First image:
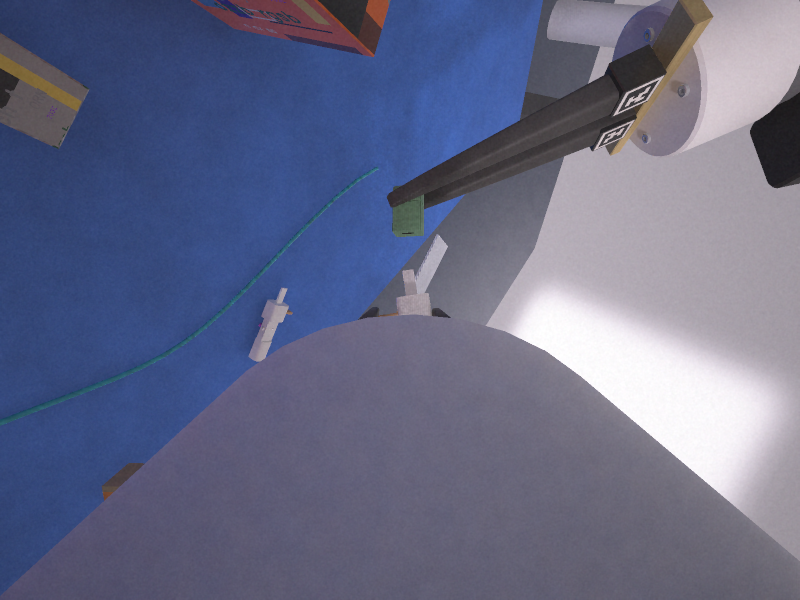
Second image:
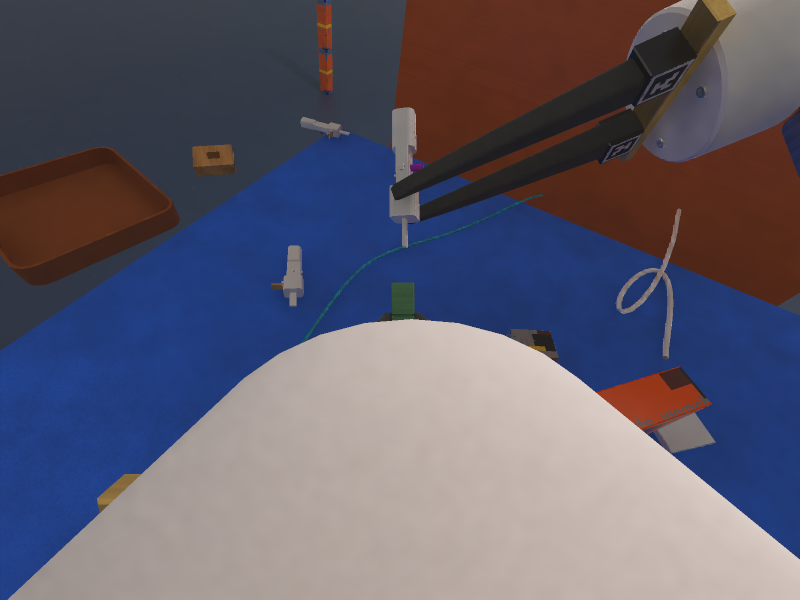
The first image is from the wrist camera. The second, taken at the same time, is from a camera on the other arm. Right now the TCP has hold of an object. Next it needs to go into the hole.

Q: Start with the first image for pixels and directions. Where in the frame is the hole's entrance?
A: (408, 233)
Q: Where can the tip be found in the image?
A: (407, 270)
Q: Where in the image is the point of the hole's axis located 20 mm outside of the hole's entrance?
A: (407, 271)
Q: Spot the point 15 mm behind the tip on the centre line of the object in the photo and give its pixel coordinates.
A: (412, 299)
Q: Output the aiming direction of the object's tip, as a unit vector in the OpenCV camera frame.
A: [-0.15, -0.98, 0.16]
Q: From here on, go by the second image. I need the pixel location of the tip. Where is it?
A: (405, 247)
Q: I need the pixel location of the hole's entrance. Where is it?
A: (402, 286)
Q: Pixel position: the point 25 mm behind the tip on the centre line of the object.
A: (404, 196)
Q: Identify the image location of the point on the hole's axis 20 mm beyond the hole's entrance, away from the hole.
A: (402, 246)
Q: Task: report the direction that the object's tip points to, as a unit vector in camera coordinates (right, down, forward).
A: [0.01, 1.00, -0.01]
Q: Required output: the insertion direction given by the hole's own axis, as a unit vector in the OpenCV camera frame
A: [0.00, 0.98, -0.18]
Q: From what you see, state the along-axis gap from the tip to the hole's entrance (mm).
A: 19 mm
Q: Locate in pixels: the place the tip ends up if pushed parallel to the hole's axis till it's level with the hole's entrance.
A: (405, 286)
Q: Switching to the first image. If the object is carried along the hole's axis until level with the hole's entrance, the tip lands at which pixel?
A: (408, 232)
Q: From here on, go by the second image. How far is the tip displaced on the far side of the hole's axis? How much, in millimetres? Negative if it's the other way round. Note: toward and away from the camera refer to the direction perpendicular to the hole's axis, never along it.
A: 0
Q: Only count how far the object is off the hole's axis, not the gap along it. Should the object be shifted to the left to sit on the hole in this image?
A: Yes
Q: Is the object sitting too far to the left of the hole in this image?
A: No
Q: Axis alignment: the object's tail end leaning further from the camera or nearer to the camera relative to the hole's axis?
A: Nearer
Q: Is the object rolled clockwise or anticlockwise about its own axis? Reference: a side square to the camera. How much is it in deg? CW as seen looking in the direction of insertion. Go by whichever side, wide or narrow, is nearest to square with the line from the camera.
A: Unclear from this view: somewhere between 42 deg clockwise and 1 deg clockwise. I'd look again from closer, or from another side.
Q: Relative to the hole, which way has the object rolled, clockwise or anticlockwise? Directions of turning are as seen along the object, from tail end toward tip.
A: Clockwise
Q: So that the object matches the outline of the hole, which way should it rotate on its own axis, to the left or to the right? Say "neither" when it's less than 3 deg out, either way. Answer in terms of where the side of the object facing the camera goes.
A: Right
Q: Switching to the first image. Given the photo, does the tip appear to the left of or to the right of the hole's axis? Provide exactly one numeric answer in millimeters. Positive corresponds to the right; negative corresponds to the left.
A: 0
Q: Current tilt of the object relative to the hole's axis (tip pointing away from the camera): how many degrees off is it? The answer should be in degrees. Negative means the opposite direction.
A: +2
